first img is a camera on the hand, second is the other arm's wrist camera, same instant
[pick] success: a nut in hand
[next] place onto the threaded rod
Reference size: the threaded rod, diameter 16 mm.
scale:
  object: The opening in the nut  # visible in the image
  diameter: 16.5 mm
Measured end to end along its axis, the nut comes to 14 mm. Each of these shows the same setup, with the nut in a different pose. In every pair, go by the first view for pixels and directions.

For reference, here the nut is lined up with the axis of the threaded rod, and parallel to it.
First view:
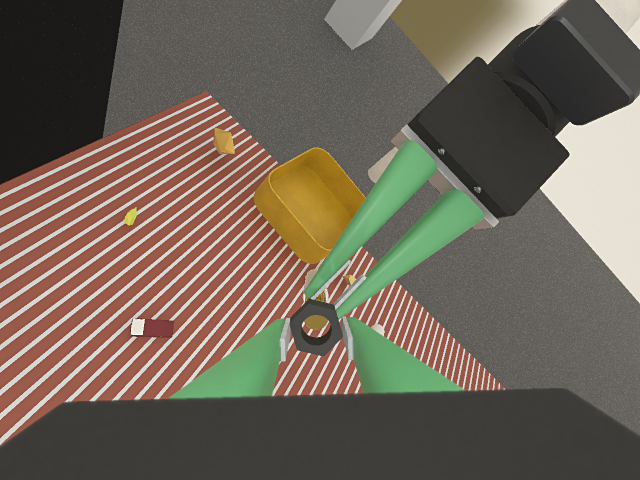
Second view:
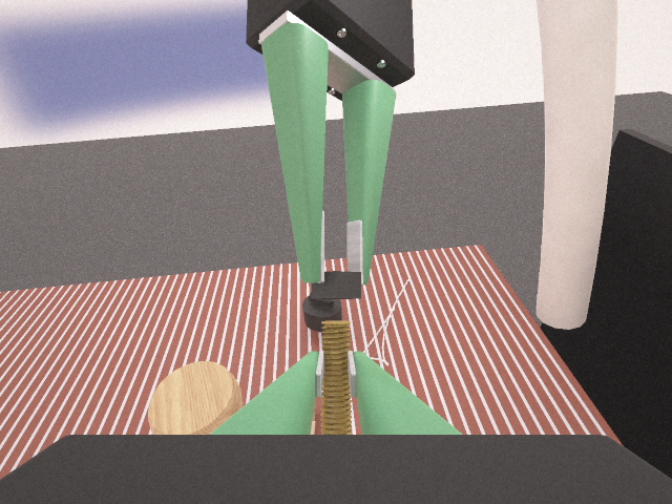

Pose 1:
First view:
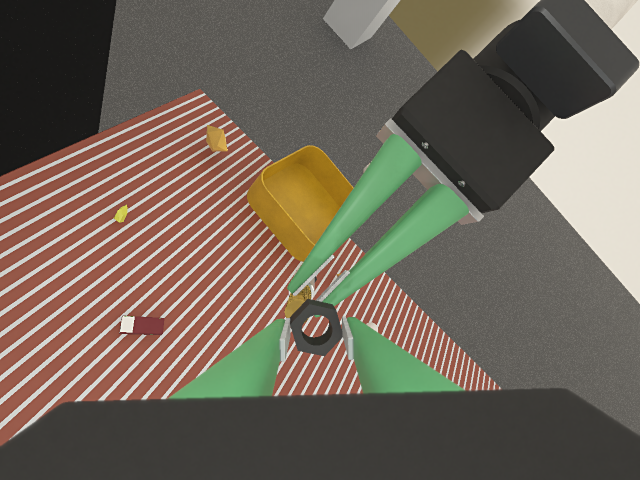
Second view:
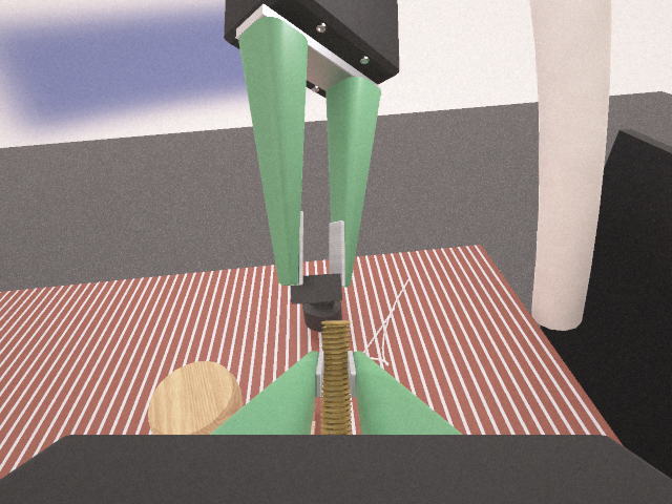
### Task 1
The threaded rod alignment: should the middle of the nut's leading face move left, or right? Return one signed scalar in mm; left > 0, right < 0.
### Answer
10.2
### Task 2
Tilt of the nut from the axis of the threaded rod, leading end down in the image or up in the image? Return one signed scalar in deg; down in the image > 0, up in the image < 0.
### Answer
-0.4
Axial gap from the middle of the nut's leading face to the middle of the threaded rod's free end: 10.4 mm

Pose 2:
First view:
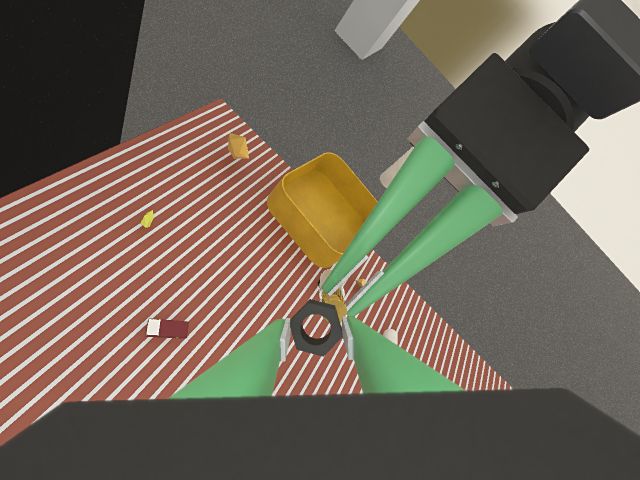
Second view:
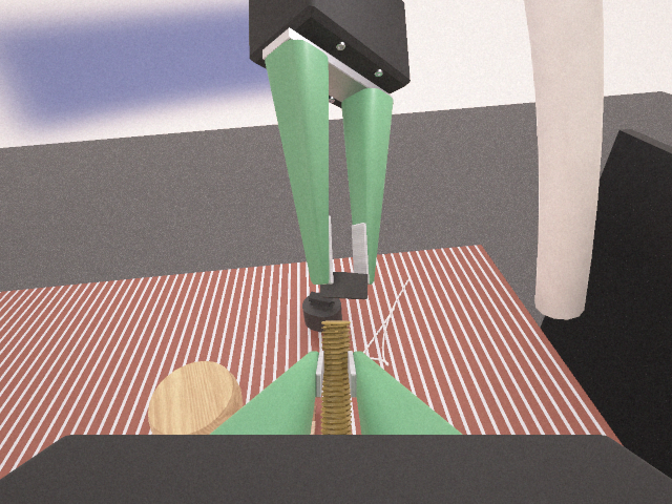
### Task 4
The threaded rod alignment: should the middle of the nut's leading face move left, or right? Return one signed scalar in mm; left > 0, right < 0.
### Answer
-10.1
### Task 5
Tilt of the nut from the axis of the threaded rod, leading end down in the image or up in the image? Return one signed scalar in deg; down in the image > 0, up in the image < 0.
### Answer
1.8
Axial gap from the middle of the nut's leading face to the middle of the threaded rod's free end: 12.1 mm

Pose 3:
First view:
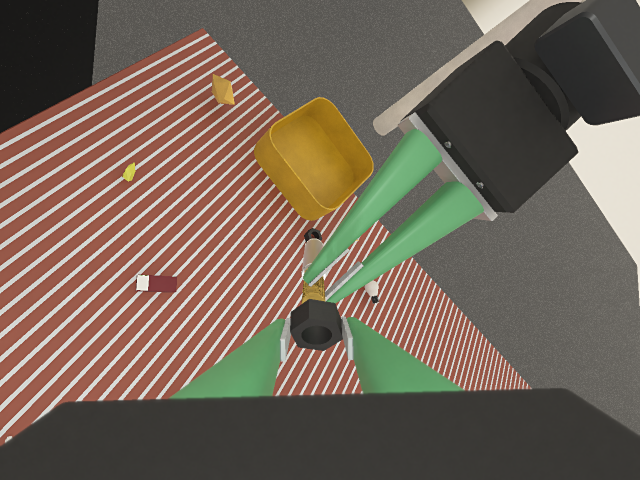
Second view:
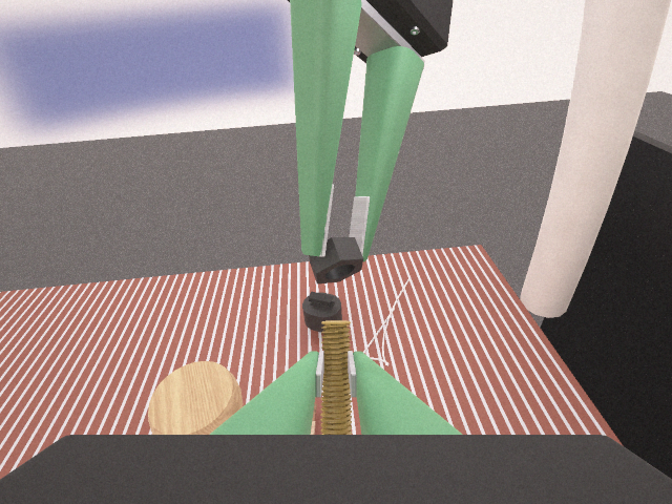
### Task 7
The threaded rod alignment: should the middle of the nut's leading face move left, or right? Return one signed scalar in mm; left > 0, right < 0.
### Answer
1.8
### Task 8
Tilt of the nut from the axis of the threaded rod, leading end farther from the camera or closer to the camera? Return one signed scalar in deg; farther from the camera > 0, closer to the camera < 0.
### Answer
-25.2
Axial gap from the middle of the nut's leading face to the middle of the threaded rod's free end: 25.6 mm
